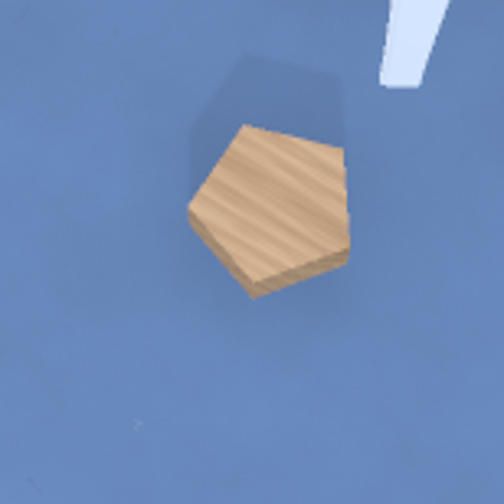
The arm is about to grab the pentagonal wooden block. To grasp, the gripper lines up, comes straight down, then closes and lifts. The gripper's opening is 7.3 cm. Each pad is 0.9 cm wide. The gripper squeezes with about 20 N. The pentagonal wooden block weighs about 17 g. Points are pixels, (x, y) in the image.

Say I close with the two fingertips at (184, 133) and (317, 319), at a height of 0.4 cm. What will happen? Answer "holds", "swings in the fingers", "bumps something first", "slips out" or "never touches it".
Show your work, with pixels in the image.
Way in: clear.
The fingers overlap it by 1.3 cm from their tips.
Width at the pads: 4.1 cm
Once gripped, the pads press on it about 20° from head-on.
Weight: about 17 g
Center of mass: (275, 210), 0.8 cm horizontally from the middle of where it's gripped
The pads can hold that.
Answer: holds
